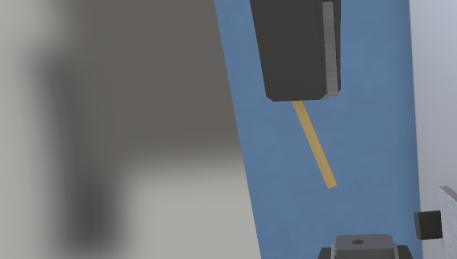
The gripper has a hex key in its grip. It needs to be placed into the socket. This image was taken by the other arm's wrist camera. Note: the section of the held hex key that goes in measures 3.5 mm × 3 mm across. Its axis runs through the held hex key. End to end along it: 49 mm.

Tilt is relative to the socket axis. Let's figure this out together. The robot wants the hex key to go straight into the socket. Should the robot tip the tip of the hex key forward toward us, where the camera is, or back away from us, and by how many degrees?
Back away from us, 8 degrees.
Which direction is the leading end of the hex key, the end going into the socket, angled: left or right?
right
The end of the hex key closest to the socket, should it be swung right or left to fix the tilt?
It should be swung left.
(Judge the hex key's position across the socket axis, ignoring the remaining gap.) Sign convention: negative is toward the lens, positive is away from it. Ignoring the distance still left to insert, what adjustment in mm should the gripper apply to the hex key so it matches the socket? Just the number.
-2.2
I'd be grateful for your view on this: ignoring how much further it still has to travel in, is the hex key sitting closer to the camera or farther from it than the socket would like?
farther
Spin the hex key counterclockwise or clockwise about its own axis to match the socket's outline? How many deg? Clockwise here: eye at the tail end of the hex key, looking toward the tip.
Can't tell exactly from this view: probably between 13° clockwise and 28° counterclockwise. A closer look or another angle would help.
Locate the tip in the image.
(333, 186)
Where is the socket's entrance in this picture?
(358, 242)
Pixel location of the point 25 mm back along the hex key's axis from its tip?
(301, 111)
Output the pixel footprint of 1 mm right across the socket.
3.2
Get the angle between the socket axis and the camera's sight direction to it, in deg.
67°
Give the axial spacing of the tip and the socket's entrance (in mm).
17.3 mm
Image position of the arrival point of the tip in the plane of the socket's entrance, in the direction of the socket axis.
(335, 240)
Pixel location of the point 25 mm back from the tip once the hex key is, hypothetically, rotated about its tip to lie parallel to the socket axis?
(328, 105)
